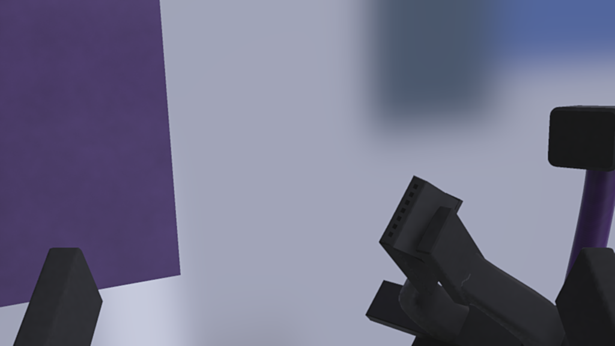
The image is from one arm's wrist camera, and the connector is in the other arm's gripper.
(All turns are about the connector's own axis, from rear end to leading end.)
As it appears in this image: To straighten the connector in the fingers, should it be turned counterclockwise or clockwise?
Counterclockwise

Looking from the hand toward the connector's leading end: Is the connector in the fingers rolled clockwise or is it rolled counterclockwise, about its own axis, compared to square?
Counterclockwise
